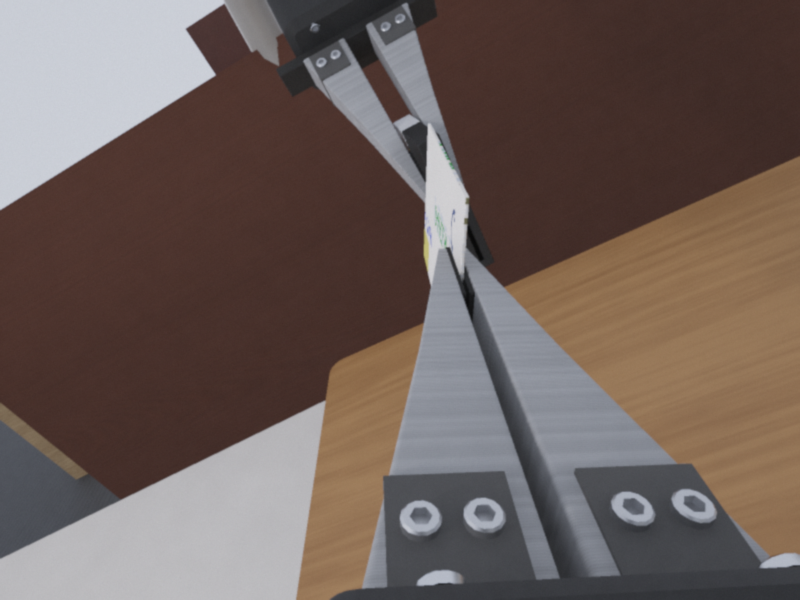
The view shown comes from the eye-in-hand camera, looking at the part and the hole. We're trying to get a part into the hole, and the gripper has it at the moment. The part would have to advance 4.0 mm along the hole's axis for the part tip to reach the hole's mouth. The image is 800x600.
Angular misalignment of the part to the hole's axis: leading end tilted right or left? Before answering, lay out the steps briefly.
Leading end at (426, 192)
50 mm back along its center line: (442, 242)
If it were straight, that would be at (460, 233)
The difference has a component of 17.1 px left
At about 3.05 px/mm, that's 17.1 / 3.05 = 5.6 mm
Its rear end leans asin(5.6 / 50) = 6° that way, so its leading end points right
So: Right
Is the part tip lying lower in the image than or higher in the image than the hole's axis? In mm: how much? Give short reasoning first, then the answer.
Leading end at (426, 192), hole at (458, 207)
Gap along the axis ≈ 4.0 mm
Pushed straight in, it lands at (424, 190)
Its miss has a component of 18.9 px up in the image
Scale that way ≈ 2.37 px/mm
Offset = 18.9 / 2.37 = 8.0 mm
So: Higher, 8.0 mm
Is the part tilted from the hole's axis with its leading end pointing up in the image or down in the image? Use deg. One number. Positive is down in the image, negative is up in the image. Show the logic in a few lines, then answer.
Leading end at (426, 192)
50 mm back along its center line: (442, 242)
If it were straight, that would be at (460, 233)
The difference has a component of 8.9 px down in the image
At about 2.98 px/mm, that's 8.9 / 2.98 = 3.0 mm
Its rear end leans asin(3.0 / 50) = 3° that way, so its leading end points up in the image
So: -3
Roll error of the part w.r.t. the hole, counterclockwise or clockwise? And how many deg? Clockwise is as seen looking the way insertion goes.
Clockwise, 26°
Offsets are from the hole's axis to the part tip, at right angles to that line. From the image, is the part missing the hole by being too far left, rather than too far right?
Yes
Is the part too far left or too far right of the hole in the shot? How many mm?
Left, 14.6 mm
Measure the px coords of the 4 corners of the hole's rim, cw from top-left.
(429, 150), (434, 147), (484, 259), (480, 261)
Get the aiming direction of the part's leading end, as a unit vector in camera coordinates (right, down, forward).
[-0.06, -0.49, 0.87]
